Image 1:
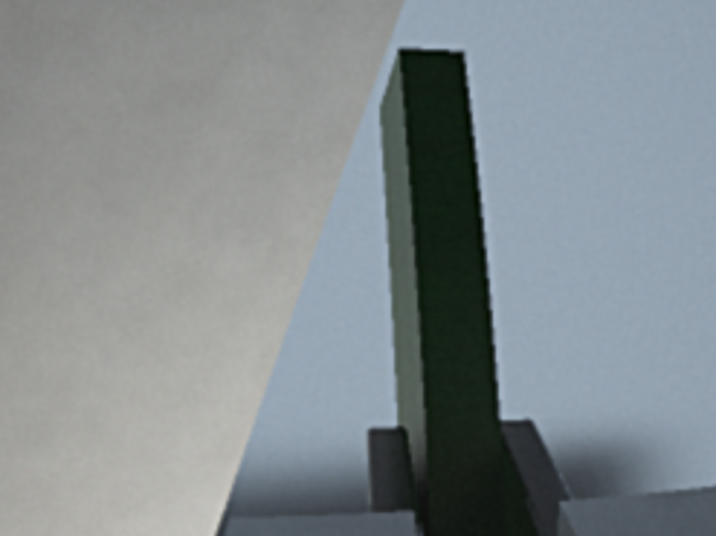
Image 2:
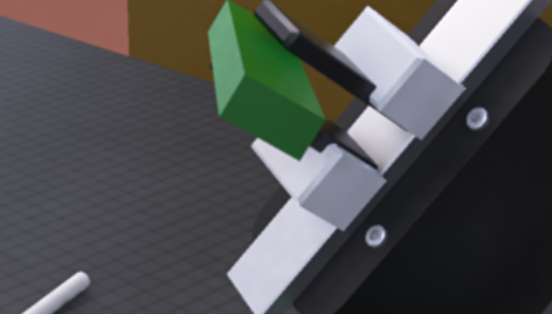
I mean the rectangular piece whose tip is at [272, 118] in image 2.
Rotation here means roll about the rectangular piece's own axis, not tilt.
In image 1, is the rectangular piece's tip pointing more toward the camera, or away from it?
Away

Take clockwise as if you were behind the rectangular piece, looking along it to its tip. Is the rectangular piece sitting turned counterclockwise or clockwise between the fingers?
Clockwise
